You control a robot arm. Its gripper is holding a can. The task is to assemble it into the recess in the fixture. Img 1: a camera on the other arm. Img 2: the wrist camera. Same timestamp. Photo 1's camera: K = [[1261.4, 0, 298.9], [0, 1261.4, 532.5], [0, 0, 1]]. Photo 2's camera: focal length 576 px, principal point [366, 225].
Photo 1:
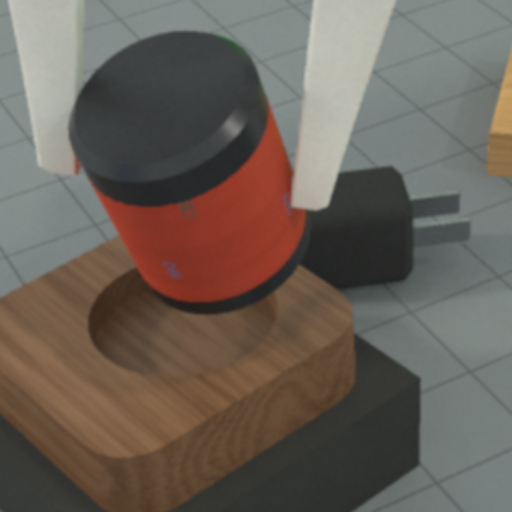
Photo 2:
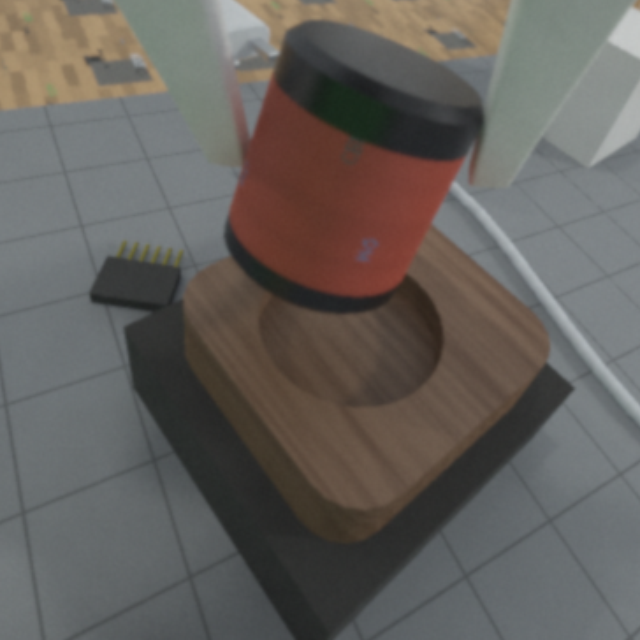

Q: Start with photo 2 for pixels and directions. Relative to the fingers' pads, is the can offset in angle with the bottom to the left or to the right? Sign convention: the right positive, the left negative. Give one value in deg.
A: -18

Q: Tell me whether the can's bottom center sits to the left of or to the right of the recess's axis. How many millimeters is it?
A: 11 mm left

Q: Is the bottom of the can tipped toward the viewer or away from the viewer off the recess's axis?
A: Toward

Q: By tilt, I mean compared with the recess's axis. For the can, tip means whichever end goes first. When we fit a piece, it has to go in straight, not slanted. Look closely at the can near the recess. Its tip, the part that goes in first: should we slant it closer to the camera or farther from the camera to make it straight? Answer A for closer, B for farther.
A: B

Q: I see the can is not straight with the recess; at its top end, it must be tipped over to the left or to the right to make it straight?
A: It must be tipped to the left.

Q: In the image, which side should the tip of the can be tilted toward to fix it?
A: Right
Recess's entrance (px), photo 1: [182, 313]
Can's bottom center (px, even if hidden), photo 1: [227, 249]
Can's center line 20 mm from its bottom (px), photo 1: [196, 180]
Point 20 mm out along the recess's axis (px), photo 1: [169, 234]
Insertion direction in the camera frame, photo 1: [0.06, 0.66, 0.75]
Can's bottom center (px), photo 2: [310, 258]
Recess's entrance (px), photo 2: [353, 320]
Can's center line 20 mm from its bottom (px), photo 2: [346, 171]
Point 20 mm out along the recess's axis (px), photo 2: [371, 259]
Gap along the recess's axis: 17 mm
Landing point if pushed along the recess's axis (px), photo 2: [301, 309]
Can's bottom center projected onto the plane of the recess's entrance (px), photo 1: [235, 314]

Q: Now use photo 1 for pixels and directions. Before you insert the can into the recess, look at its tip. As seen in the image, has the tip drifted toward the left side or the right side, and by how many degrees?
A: The right side, 13 degrees
